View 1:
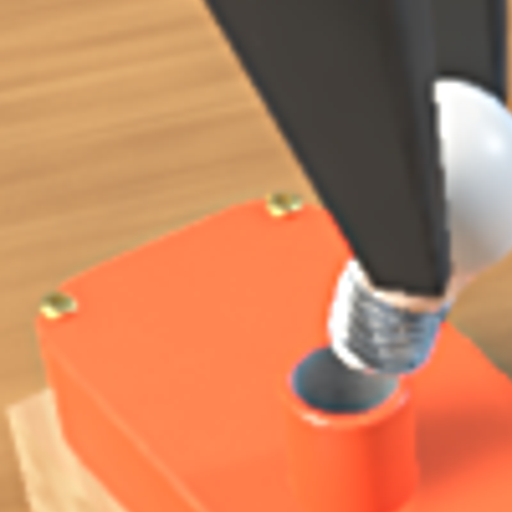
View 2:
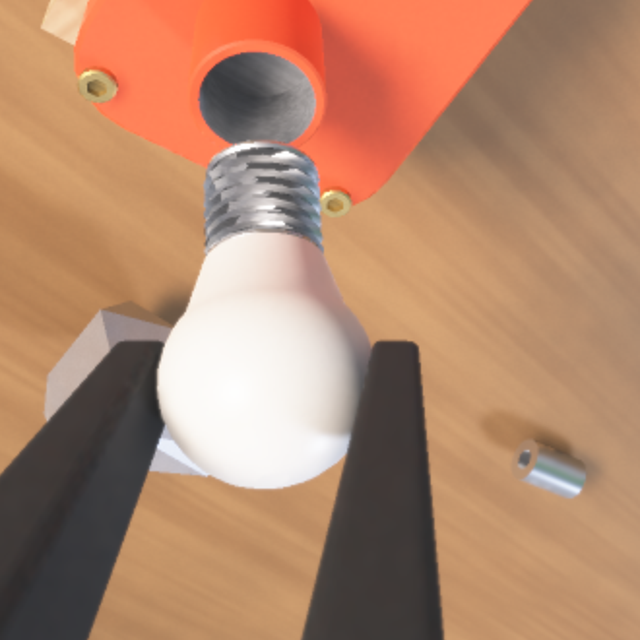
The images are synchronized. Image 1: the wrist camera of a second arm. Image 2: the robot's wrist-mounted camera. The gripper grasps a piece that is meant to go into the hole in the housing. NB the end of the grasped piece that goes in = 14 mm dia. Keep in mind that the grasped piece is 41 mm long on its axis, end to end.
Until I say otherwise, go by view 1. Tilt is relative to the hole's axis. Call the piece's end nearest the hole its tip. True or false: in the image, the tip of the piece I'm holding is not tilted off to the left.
False

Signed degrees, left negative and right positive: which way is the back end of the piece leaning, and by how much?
+17.1°
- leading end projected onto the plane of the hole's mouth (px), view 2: (262, 136)
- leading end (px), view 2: (262, 172)
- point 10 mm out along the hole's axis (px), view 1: (340, 321)
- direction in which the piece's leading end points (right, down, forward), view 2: [-0.17, -0.82, 0.54]

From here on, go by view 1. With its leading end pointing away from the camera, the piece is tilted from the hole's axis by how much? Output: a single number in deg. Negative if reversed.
+6.9

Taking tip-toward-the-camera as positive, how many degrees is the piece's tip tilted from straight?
-6.9 degrees

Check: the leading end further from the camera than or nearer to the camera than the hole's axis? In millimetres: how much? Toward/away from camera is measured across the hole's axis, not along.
1.9 mm nearer

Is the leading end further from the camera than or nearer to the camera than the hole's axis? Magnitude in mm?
1.9 mm nearer
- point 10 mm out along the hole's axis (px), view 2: (256, 144)
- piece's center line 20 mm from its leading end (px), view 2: (267, 310)
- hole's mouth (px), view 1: (345, 378)
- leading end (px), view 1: (379, 339)
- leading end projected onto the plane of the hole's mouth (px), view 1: (382, 386)
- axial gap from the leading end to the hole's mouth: 8.3 mm
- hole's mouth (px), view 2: (257, 102)
